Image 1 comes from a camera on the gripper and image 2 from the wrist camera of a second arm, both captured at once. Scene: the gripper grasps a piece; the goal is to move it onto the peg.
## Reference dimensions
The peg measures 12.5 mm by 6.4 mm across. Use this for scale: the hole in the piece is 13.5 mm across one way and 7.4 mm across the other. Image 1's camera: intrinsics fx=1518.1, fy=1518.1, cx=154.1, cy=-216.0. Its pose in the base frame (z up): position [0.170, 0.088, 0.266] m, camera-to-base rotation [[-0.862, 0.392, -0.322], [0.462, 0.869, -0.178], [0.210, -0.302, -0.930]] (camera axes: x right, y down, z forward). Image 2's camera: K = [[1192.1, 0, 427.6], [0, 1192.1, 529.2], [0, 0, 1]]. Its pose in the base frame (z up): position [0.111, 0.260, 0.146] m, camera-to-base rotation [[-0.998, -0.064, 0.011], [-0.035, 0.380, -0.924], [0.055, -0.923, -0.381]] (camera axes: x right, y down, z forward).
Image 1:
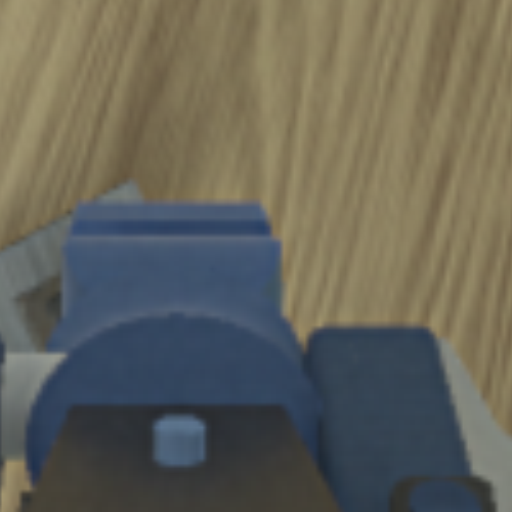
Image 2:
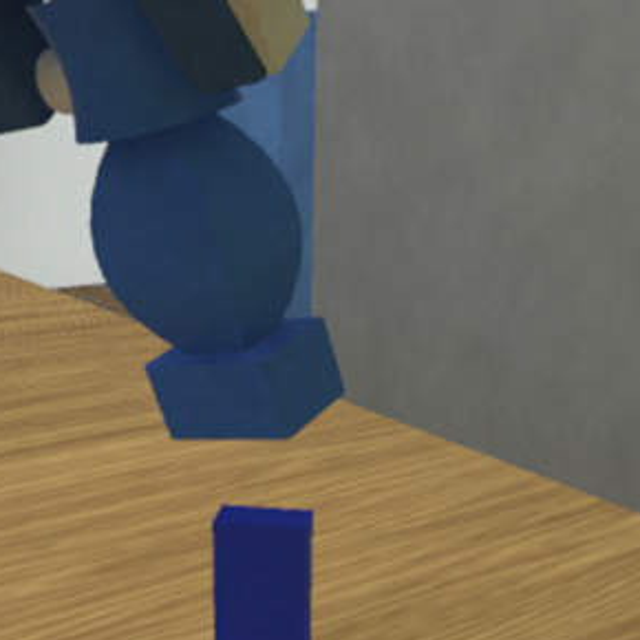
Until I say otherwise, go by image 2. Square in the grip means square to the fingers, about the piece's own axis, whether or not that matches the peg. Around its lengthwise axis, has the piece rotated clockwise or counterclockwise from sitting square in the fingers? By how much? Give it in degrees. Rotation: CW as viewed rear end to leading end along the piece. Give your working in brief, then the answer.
Across its leading end, its midline runs from [200, 417] to [320, 415]
Square in the fingers, that would run from [200, 417] to [320, 415]
So it's rolled about 0°
Final answer: 0°
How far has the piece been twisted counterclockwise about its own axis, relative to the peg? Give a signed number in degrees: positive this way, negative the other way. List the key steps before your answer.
Across its leading end, its midline runs from [200, 417] to [320, 415]
Matched to the peg, that would run from [186, 432] to [332, 399]
So it's rolled about 27° clockwise
Final answer: -27
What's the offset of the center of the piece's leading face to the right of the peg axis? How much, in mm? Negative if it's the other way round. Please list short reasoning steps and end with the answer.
Leading end at [258, 416], peg at [263, 516]
Gap along the axis ≈ 11.6 mm
Pushed straight on, it lands at [258, 496]
Its miss has a component of 5.1 px left
Scale that way ≈ 7.42 px/mm
Offset = 5.1 / 7.42 = 0.7 mm
Final answer: -0.7
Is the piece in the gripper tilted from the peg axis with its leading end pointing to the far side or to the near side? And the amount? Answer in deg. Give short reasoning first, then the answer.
If it were straight, the piece would be seen about 73° from end-on
It's seen about 70° from end-on
Its rear end leans 73 - 70 = 3° to the near side, so its leading end points to the far side
Final answer: Far side, 3°
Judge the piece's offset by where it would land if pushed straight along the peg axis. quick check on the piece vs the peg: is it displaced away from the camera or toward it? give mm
away from the camera, 7.3 mm
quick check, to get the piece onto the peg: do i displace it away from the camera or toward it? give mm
toward the camera, 7.3 mm
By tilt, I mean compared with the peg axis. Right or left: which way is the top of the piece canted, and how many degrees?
Left, 17 degrees
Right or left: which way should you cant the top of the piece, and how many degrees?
Right, 17 degrees
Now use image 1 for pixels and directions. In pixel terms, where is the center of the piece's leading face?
[169, 269]
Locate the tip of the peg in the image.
[190, 319]
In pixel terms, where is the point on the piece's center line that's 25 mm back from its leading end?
[172, 332]
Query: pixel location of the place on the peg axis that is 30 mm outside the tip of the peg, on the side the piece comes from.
[262, 327]
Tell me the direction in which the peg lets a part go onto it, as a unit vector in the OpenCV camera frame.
[-0.21, 0.30, 0.93]
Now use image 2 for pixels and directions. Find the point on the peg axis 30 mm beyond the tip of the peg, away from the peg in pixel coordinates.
[264, 291]
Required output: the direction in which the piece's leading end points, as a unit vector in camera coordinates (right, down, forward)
[0.24, 0.86, 0.45]
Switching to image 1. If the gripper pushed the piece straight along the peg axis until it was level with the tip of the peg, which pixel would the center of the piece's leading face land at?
[147, 270]
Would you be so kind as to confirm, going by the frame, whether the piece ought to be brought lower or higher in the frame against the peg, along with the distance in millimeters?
Lower, 5.4 mm
